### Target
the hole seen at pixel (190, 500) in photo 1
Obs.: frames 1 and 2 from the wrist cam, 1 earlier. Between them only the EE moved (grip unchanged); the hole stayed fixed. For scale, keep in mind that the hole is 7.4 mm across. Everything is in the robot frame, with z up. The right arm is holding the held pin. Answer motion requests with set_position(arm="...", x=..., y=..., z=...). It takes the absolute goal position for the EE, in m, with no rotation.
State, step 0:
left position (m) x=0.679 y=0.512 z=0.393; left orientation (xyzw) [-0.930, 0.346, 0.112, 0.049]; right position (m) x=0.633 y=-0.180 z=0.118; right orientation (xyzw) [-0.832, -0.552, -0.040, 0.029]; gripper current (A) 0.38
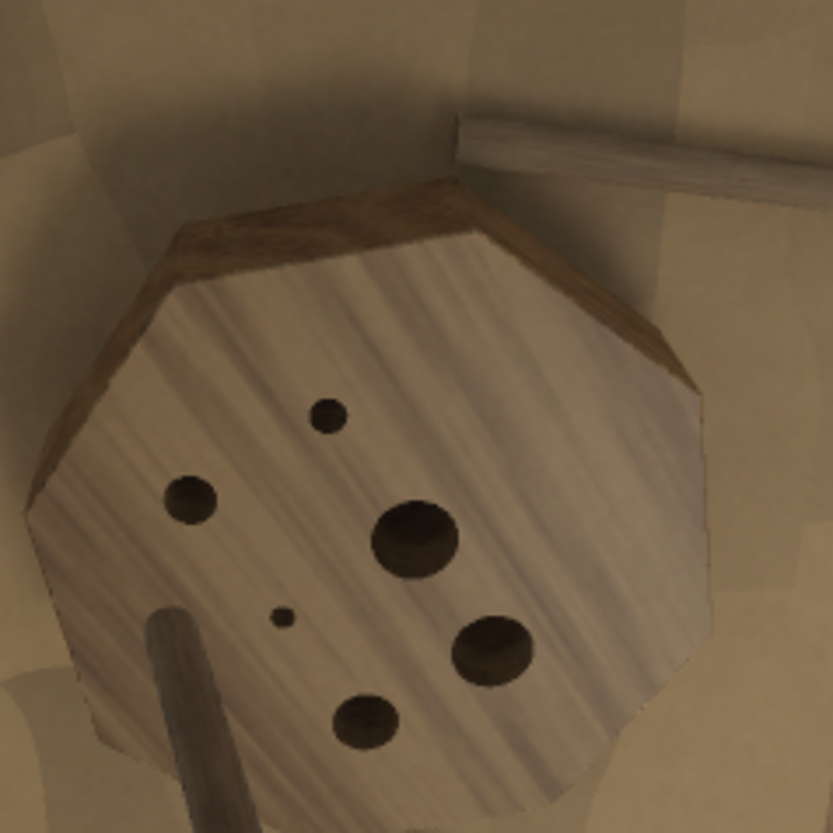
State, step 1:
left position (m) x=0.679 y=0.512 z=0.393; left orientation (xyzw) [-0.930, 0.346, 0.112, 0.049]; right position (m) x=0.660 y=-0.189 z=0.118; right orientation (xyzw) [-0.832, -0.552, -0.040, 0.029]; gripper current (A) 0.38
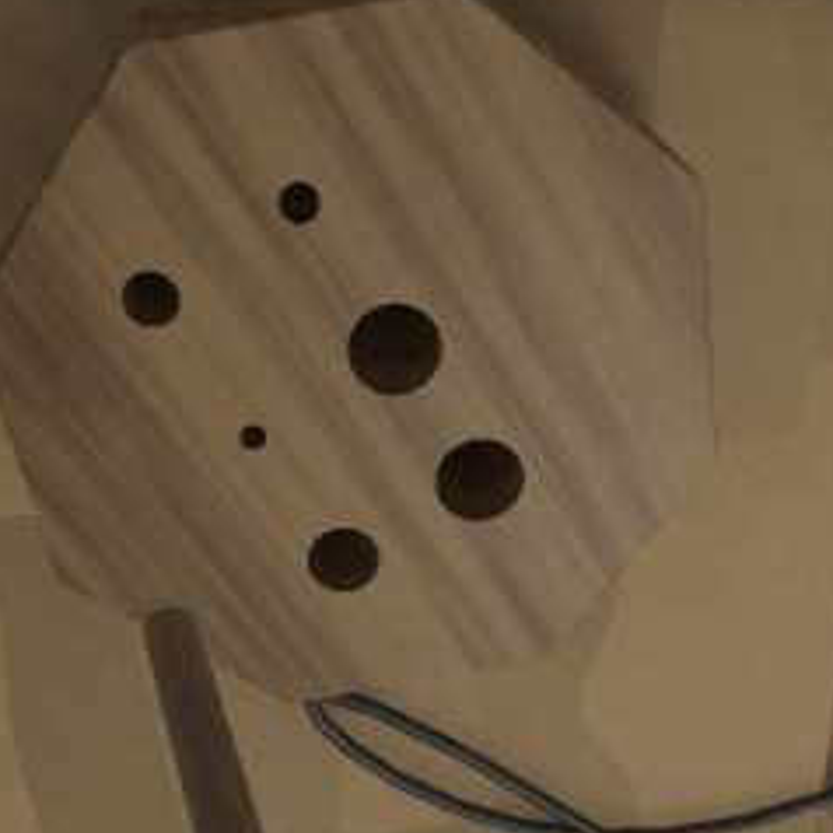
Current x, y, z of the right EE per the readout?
x=0.660 y=-0.189 z=0.118
